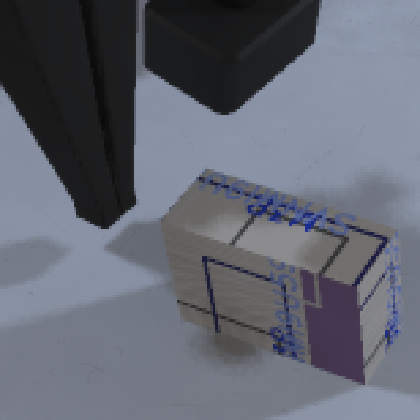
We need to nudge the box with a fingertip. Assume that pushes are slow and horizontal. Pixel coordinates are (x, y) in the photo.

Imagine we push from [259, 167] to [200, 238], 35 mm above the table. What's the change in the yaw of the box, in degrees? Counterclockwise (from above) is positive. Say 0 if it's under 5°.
36
